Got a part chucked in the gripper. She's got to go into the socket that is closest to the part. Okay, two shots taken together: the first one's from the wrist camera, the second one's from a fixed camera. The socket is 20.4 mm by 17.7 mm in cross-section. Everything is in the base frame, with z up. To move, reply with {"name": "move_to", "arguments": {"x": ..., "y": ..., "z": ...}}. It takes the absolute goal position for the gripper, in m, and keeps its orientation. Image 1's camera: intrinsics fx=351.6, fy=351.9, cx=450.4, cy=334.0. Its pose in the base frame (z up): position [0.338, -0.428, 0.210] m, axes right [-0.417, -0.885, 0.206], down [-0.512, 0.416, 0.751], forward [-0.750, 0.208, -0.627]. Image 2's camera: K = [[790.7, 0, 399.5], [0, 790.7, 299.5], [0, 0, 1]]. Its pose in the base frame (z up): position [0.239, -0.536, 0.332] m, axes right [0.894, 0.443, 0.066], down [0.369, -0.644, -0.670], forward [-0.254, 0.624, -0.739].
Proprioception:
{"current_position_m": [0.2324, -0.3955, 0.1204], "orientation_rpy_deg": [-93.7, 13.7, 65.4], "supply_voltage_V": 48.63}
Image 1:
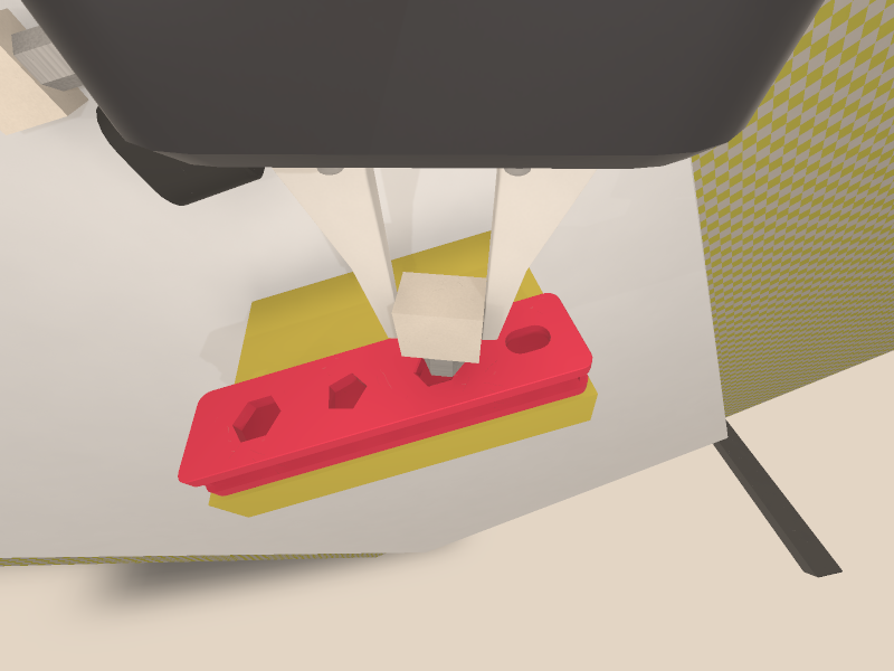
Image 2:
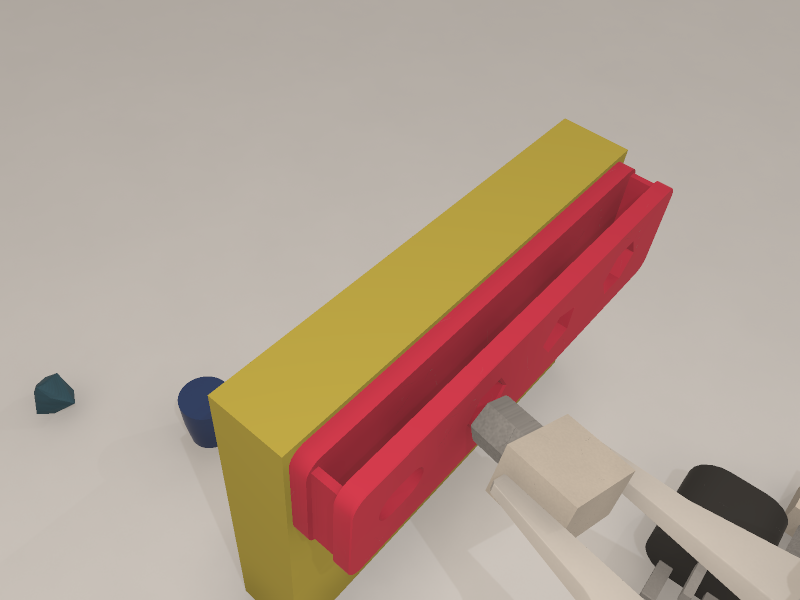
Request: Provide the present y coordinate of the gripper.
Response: -0.3955

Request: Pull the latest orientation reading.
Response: [-93.7, 13.7, 65.4]

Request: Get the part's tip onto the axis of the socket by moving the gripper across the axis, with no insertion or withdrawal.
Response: {"name": "move_to", "arguments": {"x": 0.2335, "y": -0.3912, "z": 0.1191}}
